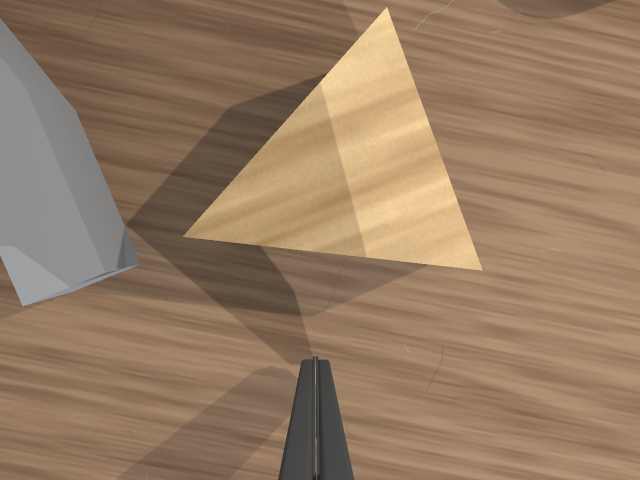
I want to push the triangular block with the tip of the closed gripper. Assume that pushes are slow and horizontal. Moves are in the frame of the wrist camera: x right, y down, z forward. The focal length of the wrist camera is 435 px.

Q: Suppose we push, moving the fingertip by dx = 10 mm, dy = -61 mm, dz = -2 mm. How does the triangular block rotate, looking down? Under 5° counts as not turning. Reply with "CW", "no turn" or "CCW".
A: no turn

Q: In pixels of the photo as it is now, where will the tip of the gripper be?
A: (346, 176)

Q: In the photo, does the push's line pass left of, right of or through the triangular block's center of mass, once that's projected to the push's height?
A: Through it

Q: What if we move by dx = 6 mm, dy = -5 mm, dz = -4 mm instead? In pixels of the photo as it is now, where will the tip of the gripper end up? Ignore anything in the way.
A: (335, 361)

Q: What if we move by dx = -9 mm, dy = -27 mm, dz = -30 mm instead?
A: (278, 297)

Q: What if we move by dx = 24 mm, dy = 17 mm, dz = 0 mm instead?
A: (393, 427)
